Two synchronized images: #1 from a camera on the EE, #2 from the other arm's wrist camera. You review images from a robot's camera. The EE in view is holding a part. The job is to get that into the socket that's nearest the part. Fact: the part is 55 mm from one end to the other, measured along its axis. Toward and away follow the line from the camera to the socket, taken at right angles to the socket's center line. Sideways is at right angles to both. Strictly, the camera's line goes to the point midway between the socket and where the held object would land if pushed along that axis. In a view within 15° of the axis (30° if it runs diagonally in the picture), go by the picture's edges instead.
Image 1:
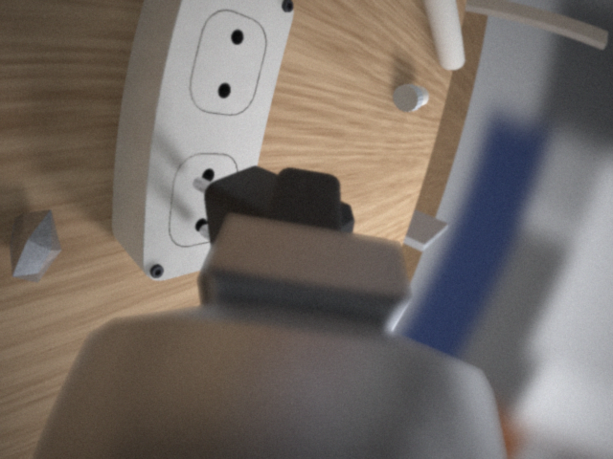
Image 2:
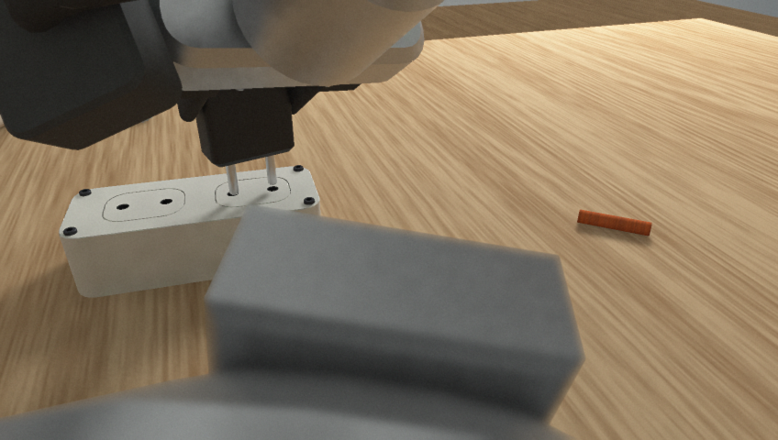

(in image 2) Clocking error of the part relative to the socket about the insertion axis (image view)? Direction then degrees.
CCW 17 deg
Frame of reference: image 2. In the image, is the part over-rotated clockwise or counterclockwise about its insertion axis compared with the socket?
counterclockwise
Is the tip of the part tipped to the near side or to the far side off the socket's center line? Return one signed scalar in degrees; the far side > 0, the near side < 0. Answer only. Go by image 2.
0
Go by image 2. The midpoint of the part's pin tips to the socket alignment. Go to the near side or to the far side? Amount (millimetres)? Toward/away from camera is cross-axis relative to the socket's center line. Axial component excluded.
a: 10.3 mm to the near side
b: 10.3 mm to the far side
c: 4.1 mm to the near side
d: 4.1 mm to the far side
d
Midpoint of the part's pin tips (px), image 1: (200, 207)
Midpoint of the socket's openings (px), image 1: (204, 201)
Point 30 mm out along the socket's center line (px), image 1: (260, 235)
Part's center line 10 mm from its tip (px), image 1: (217, 218)
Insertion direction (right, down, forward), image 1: [-0.77, -0.38, 0.51]
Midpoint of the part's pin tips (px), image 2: (253, 188)
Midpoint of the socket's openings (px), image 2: (252, 191)
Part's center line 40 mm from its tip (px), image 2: (243, 107)
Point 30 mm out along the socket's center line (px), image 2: (245, 133)
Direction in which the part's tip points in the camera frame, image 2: [0.00, 0.86, 0.51]
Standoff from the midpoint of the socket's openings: 3.6 mm
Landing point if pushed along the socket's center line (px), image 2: (254, 194)
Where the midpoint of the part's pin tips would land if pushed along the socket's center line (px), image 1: (194, 203)
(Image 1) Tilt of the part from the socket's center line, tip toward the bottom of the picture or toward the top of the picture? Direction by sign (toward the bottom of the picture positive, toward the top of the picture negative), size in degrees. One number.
0
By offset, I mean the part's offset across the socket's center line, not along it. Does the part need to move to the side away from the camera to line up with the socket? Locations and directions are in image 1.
Yes
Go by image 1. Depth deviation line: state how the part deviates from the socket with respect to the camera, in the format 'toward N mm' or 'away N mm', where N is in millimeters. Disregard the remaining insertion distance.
toward 3.2 mm
